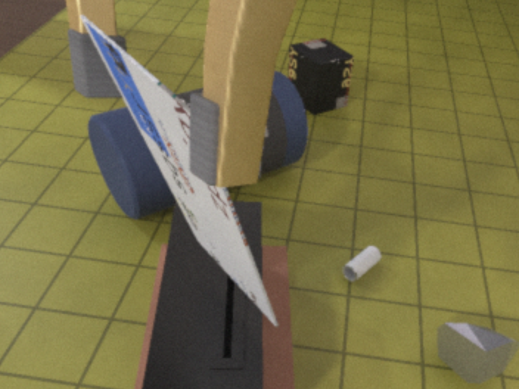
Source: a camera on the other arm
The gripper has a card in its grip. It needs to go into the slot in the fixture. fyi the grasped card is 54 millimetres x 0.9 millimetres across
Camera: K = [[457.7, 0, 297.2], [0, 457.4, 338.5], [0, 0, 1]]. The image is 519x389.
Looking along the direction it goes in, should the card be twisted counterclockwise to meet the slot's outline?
No.
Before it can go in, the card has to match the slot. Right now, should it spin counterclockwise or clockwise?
clockwise
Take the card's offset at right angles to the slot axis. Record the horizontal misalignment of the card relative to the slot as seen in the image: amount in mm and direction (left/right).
2.7 mm right
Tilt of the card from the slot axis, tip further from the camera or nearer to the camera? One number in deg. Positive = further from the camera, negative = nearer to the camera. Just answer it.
+9
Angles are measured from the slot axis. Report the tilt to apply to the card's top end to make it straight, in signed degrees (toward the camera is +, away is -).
-9°
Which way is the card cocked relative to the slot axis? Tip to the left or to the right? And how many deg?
13 degrees right
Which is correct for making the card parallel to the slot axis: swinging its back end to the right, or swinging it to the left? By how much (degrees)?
13 degrees right
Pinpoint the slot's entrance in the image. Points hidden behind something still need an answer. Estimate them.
(229, 300)
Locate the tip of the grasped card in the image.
(235, 280)
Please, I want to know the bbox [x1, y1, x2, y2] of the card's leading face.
[199, 242, 276, 325]
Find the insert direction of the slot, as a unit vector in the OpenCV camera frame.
[-0.07, 0.61, 0.79]
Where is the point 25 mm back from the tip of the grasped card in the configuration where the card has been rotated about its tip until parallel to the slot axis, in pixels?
(232, 228)
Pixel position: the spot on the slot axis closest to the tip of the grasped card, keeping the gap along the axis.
(228, 281)
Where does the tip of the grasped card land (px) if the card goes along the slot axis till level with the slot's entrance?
(236, 300)
